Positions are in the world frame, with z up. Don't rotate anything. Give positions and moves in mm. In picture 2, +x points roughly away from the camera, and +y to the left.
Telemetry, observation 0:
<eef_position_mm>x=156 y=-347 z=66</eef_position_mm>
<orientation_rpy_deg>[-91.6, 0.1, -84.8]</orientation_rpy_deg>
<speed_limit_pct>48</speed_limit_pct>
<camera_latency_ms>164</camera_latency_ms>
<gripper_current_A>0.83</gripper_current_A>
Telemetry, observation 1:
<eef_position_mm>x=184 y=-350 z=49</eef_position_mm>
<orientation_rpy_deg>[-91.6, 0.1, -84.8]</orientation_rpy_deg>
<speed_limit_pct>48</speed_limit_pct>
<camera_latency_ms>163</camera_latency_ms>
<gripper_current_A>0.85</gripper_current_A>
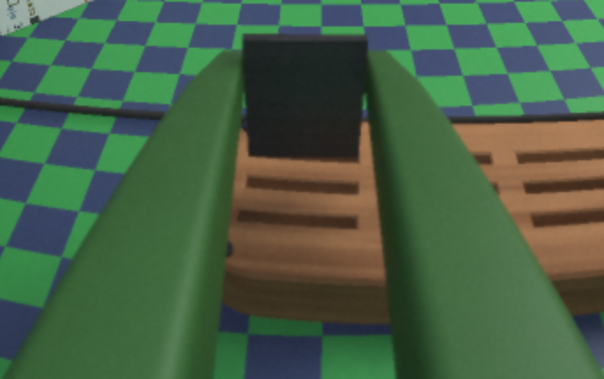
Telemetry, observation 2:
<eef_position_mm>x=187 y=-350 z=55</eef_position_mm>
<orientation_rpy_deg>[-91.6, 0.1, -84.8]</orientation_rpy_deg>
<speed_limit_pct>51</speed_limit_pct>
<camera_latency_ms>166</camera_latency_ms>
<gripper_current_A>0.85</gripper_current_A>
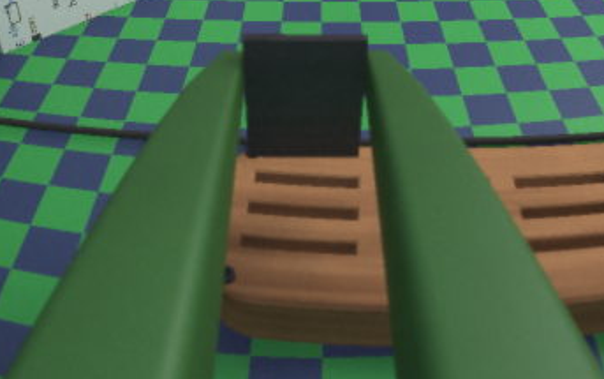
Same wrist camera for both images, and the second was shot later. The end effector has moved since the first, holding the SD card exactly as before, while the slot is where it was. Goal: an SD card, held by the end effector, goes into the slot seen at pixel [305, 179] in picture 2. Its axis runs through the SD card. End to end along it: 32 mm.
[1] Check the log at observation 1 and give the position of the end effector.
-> x=184 y=-350 z=49
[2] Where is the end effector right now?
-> x=187 y=-350 z=55
